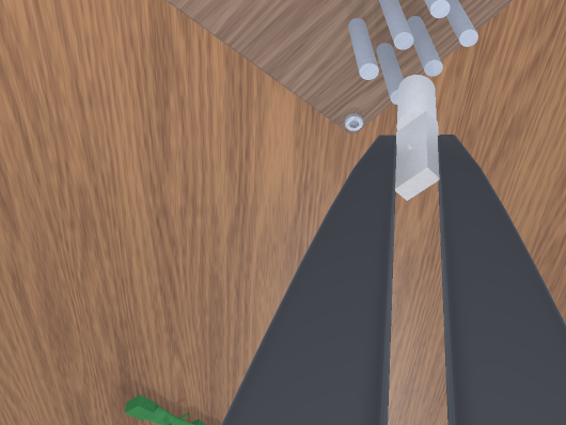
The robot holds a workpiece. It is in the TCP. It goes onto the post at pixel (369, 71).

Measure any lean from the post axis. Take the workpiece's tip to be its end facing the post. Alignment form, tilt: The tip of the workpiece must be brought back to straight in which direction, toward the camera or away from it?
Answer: The tip must be brought back 4° toward the camera.
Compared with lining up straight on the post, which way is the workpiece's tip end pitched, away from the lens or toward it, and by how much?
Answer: Away from the lens, 4°
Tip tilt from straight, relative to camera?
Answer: 4° away from the camera.
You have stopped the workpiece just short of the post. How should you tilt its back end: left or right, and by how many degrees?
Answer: Right, 11°
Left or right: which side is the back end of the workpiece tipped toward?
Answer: Left
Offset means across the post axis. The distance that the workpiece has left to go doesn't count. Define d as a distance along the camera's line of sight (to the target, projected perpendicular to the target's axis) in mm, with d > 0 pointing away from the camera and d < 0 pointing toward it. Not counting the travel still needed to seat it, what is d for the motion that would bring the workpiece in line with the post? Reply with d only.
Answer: -10.3
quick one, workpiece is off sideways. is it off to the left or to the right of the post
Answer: to the right
